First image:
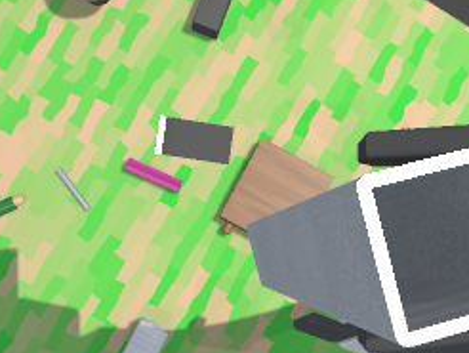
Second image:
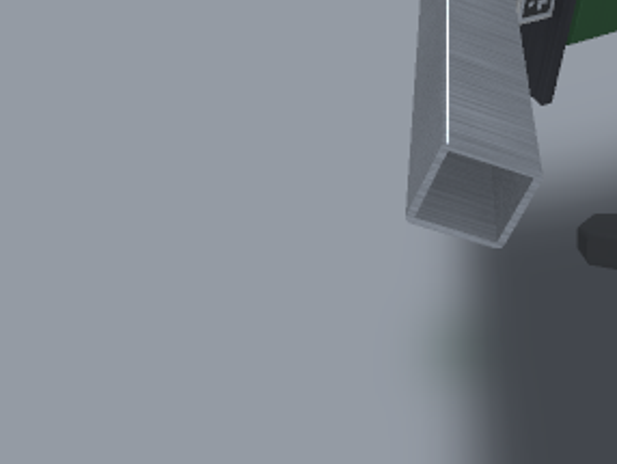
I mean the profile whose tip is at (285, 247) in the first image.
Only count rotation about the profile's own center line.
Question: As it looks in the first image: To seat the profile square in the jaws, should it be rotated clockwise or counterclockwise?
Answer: Clockwise
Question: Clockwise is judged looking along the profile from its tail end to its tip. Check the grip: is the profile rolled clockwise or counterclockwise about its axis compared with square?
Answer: Counterclockwise
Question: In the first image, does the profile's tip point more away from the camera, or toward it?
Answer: Away
